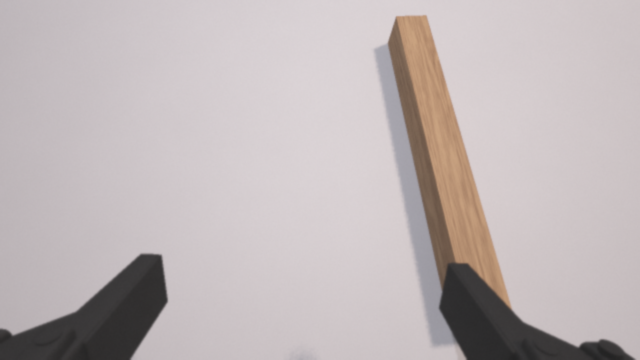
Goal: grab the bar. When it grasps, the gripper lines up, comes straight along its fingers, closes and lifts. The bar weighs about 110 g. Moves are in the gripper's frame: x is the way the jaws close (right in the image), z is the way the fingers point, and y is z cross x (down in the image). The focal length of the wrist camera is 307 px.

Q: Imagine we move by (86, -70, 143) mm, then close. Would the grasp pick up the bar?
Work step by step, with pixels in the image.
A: Open fingertips: (367, 75) and (498, 81)
Their height above the table: 37 mm
Way in: clear.
Between the pads: nothing. They close 3 mm short of it.
Answer: No

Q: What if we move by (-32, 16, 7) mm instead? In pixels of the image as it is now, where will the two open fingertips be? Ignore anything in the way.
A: (91, 299) and (346, 306)

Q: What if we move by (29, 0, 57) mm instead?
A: (271, 211) and (453, 218)

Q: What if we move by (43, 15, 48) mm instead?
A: (298, 248) and (483, 253)

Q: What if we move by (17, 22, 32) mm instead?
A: (239, 277) and (443, 282)

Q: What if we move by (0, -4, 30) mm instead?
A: (196, 227) and (417, 234)

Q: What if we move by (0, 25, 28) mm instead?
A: (200, 286) and (409, 291)

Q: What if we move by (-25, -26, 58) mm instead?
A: (162, 158) and (357, 166)
